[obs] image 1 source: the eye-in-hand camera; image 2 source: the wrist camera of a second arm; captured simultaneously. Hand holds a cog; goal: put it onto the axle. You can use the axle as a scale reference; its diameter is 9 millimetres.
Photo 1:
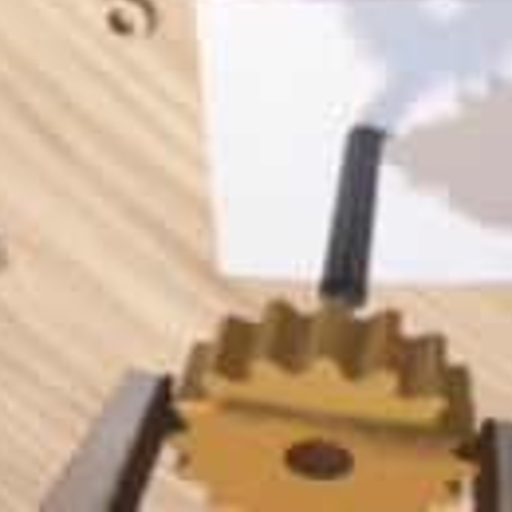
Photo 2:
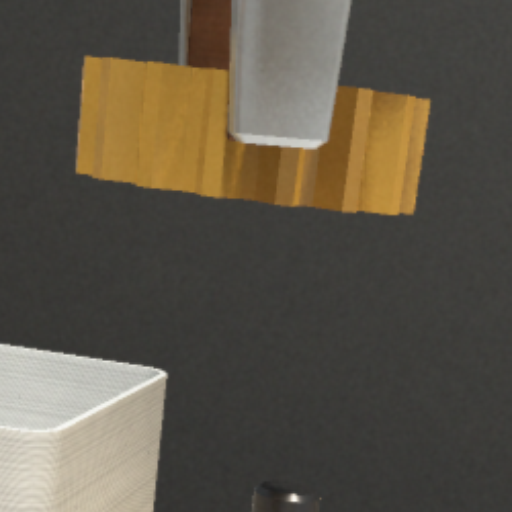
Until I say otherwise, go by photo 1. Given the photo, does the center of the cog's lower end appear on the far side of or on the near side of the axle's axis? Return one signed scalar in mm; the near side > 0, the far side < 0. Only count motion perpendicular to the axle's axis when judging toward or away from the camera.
10.4
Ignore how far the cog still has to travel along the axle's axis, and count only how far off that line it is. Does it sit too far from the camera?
No.
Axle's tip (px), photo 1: (342, 297)
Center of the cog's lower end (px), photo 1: (328, 397)
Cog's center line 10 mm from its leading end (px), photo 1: (321, 443)
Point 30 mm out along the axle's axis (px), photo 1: (326, 407)
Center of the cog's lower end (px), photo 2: (245, 191)
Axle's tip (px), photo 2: (287, 487)
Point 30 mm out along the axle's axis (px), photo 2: (317, 262)
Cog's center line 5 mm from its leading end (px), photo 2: (249, 150)
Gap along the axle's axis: 37.7 mm
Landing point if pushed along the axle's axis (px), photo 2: (212, 482)
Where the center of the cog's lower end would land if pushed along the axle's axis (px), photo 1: (348, 255)
